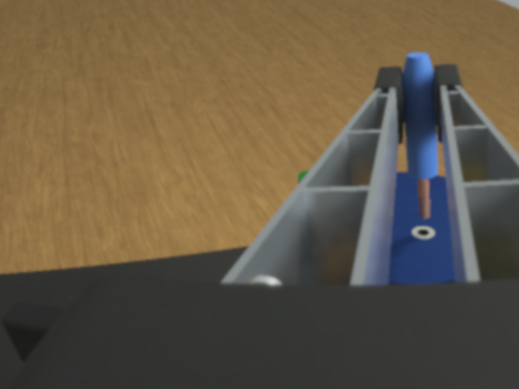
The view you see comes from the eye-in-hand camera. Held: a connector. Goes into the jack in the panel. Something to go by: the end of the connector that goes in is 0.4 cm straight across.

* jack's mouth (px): [423, 232]
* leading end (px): [424, 217]
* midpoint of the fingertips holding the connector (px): [419, 92]
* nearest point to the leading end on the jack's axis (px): [424, 217]
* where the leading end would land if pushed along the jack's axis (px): [423, 232]
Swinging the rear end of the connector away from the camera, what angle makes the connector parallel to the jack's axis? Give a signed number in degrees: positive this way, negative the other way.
-1.4
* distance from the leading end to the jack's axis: 0.0 cm
